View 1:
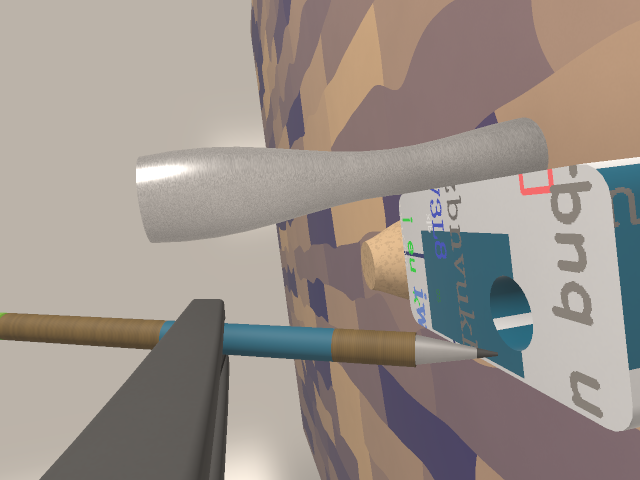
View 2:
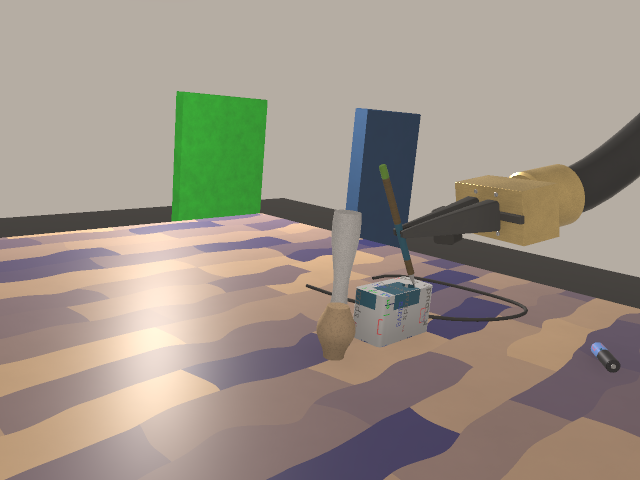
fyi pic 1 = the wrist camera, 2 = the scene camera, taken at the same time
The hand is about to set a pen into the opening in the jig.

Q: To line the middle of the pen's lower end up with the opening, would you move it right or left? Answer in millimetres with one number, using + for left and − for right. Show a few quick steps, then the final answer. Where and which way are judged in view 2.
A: Leading end at (414, 286), opening at (408, 285)
Gap along the axis ≈ 2.3 mm
Pushed straight in, it lands at (414, 288)
Its miss has a component of 5.6 px right
Scale that way ≈ 0.92 px/mm
Offset = 5.6 / 0.92 = 6.1 mm
Answer: 6.1
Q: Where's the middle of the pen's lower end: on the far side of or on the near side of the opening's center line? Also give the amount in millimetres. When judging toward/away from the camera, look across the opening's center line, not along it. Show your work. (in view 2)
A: View 2: leading end at (414, 286), opening at (408, 285)
View 1: leading end at (497, 354), opening at (509, 312)
Let g be the gap along the axis, d the offset away from view 2's camera, and s the offset to the right in view 2
s ≈ 6.1 mm
In view 2 it looks 0.2 mm out along the axis: 0.96 g + 0.27 d = 0.2
In view 1 it looks 4.5 mm out along the axis: 0.87 g - 0.47 d - 0.15 s = 4.5
Solving: g = 2.3 mm, d = -7.3 mm
Answer: 7.3 mm to the near side
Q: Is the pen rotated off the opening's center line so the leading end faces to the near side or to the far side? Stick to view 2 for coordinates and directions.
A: far side
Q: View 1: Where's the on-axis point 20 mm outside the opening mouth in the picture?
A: (418, 328)
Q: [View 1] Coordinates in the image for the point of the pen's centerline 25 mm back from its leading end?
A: (380, 347)
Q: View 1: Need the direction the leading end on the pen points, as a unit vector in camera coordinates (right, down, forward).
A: [0.97, -0.01, -0.26]
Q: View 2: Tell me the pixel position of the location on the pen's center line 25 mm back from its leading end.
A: (409, 267)
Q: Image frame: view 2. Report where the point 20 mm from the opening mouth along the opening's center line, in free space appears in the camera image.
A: (411, 268)
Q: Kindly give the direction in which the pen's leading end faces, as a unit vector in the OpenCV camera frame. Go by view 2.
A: [0.29, 0.86, 0.42]
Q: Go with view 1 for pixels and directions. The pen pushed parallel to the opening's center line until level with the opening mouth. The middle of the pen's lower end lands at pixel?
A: (507, 352)
